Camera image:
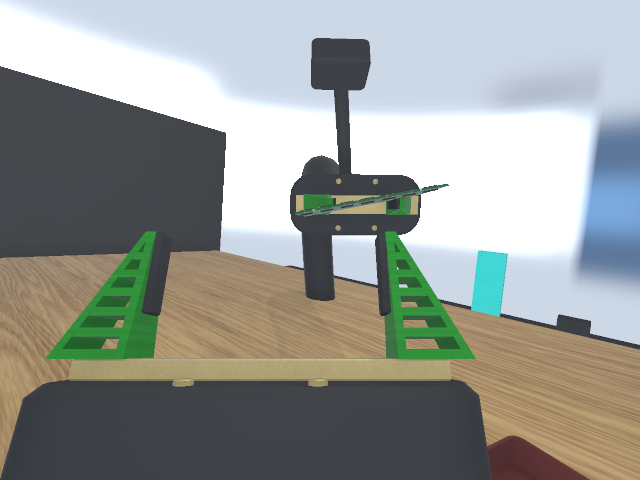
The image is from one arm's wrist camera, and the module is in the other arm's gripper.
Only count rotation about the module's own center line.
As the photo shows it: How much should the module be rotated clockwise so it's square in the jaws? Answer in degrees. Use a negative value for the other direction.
11

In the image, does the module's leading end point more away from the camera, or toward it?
toward

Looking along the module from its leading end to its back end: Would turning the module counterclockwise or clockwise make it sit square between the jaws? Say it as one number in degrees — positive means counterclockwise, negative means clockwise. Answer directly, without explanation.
-11
